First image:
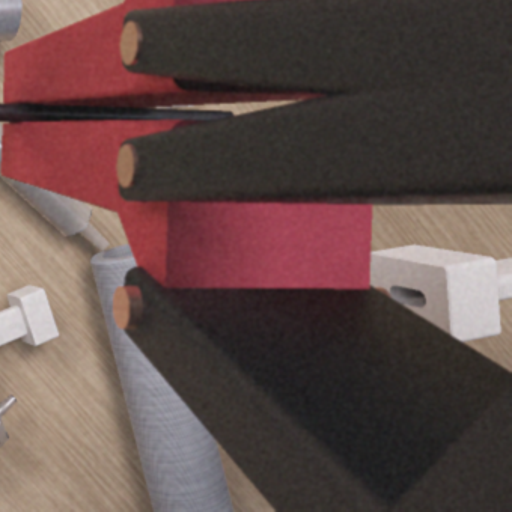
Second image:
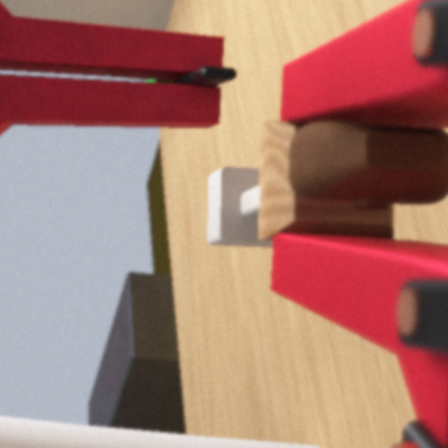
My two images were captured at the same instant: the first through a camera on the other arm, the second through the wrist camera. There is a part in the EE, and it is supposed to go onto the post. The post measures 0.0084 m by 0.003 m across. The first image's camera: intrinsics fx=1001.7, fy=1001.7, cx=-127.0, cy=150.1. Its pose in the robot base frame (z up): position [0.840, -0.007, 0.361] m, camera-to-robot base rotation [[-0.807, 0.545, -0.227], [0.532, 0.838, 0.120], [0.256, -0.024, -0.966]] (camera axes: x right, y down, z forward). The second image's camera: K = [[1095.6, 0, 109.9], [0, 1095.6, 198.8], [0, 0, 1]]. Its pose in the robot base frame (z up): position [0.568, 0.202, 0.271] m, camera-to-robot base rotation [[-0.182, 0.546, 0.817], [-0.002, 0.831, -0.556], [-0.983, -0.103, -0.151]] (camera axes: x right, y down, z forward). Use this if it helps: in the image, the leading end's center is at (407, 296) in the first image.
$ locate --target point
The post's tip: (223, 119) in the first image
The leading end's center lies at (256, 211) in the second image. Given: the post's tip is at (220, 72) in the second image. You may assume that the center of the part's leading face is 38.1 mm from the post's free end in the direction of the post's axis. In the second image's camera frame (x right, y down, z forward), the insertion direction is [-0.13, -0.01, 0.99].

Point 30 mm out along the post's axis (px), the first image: (374, 124)
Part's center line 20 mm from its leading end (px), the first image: (498, 279)
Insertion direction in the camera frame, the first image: [-0.97, -0.02, -0.24]
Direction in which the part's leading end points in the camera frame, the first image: [-0.96, 0.12, -0.24]
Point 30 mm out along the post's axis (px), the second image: (255, 57)
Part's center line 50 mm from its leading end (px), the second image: (348, 173)
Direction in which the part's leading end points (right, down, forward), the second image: [-0.14, 0.12, 0.98]
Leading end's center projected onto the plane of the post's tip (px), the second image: (211, 207)
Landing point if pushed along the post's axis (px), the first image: (218, 299)
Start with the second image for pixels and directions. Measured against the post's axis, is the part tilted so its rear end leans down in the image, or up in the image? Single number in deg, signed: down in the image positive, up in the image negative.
-8
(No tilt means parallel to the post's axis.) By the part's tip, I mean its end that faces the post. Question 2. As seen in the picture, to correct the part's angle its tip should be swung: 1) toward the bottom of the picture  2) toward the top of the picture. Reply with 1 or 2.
2
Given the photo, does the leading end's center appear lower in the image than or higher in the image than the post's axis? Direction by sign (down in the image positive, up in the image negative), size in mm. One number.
30.6
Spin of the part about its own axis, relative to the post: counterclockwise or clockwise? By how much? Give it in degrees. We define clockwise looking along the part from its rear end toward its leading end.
0 deg
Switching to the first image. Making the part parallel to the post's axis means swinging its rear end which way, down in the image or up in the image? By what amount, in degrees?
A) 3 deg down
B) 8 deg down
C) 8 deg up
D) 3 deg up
B
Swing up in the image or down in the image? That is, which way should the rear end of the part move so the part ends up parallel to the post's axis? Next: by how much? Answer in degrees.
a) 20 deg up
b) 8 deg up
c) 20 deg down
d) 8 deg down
d
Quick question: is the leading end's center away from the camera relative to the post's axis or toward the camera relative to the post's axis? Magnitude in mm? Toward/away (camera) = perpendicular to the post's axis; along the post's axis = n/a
Away, 2.2 mm
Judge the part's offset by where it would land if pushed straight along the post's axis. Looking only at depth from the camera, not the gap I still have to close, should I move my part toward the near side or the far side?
Toward the near side.
